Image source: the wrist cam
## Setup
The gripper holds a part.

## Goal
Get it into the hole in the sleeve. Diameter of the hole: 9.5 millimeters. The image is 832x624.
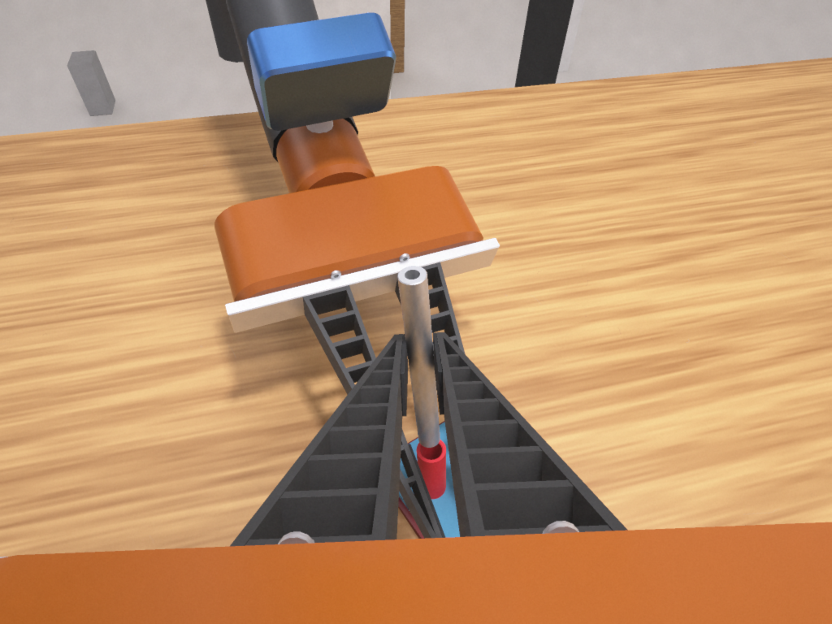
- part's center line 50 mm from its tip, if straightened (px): [426, 359]
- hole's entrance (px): [431, 449]
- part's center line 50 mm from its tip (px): [421, 360]
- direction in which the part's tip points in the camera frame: [0.08, 0.72, 0.69]
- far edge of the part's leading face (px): [429, 428]
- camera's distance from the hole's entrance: 24.2 cm
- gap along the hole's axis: 8.8 mm
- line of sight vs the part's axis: 33.4°
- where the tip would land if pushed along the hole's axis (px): [429, 449]
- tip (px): [429, 438]

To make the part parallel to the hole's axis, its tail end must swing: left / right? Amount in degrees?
right, 2.4°
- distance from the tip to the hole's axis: 0.7 mm
